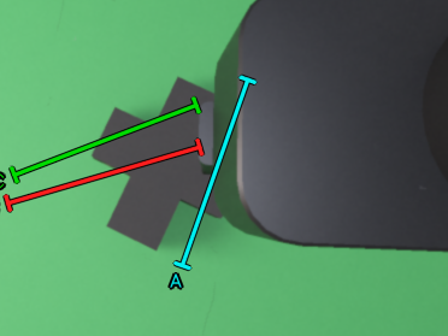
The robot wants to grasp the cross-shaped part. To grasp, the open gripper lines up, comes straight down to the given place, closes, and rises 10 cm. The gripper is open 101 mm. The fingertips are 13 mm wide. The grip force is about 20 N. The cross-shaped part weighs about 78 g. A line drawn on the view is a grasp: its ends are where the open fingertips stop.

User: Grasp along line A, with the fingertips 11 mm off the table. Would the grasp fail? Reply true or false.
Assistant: false
